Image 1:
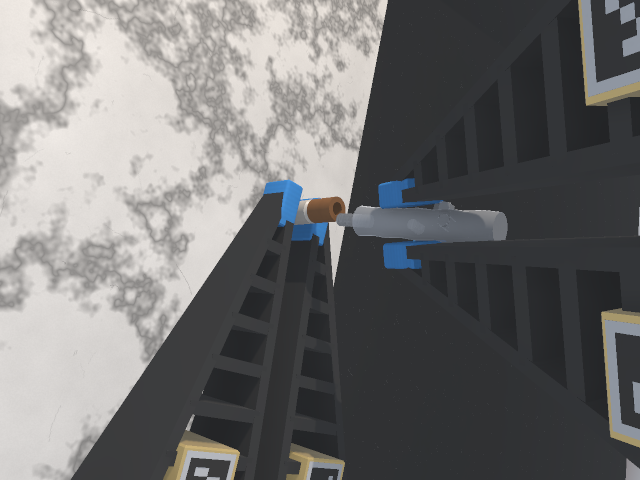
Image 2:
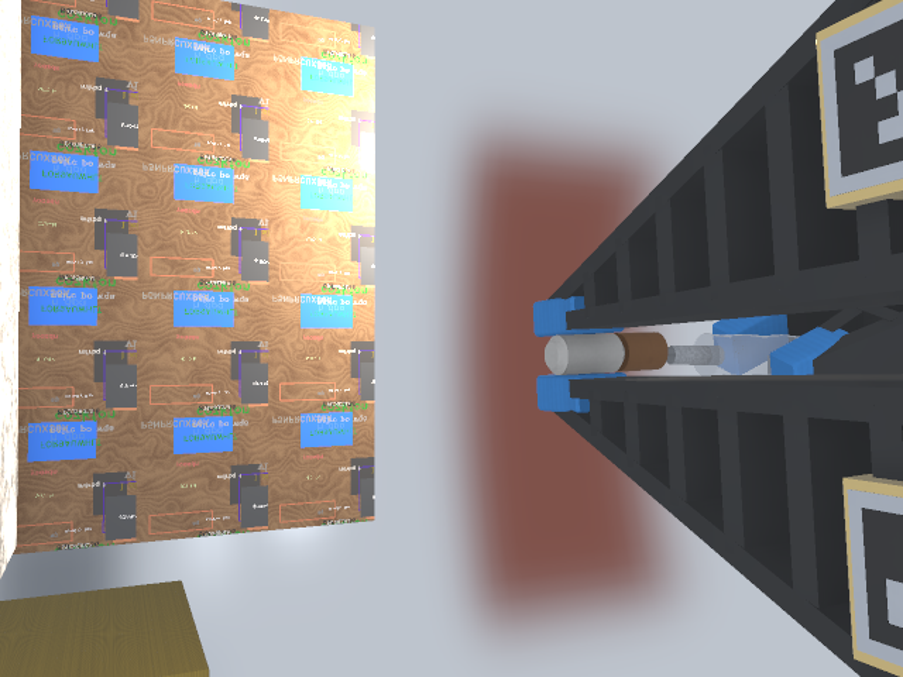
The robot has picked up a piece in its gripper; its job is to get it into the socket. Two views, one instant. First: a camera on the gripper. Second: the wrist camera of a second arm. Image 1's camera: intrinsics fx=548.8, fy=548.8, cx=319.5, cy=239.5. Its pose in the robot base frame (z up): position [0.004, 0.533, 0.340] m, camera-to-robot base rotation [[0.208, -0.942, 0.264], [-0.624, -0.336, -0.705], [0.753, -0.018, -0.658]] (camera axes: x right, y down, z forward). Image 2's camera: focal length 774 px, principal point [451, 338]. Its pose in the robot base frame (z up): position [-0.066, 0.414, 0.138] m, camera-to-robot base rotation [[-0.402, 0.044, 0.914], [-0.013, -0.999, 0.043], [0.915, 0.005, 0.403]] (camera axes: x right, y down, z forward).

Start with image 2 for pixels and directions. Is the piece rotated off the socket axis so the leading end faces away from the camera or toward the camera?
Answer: Away
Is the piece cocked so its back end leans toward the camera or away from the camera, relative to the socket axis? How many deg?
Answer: Toward, 6 deg
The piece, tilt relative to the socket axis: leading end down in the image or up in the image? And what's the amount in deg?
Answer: Up, 3 deg
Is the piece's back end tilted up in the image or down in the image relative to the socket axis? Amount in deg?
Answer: Down, 3 deg
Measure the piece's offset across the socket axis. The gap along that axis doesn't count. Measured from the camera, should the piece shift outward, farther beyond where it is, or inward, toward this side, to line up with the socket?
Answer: Outward
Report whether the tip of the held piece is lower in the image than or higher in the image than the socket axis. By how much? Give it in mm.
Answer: Lower, 1.0 mm
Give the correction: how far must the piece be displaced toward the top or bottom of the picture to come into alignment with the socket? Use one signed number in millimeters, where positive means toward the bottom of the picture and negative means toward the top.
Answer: -1.0 mm
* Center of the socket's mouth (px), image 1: [337, 209]
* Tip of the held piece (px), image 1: [340, 219]
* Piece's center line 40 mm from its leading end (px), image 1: [463, 226]
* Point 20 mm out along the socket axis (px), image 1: [392, 203]
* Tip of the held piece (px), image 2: [670, 355]
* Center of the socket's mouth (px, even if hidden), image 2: [655, 350]
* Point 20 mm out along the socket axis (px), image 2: [732, 347]
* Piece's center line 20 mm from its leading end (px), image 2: [754, 355]
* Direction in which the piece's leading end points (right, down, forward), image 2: [-0.95, -0.01, -0.32]
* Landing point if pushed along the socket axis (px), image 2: [666, 355]
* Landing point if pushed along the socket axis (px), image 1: [337, 219]
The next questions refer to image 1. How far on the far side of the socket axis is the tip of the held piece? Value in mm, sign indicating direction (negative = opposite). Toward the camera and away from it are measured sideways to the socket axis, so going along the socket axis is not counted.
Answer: -0.4
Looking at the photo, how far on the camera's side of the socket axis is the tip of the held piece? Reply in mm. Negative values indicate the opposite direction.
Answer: 0.4
